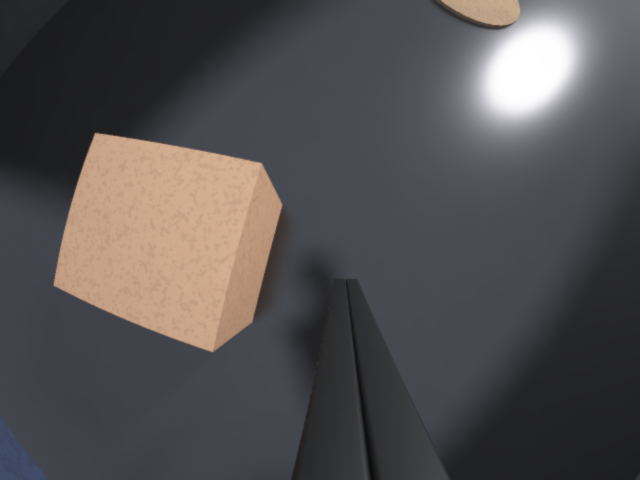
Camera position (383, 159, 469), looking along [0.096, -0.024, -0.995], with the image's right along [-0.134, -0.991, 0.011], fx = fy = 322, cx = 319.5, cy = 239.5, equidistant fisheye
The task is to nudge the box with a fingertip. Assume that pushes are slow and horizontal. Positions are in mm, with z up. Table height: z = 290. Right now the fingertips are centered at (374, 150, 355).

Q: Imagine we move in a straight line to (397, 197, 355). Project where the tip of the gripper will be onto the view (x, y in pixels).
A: (210, 247)

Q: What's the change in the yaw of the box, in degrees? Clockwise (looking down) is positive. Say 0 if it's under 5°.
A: 0
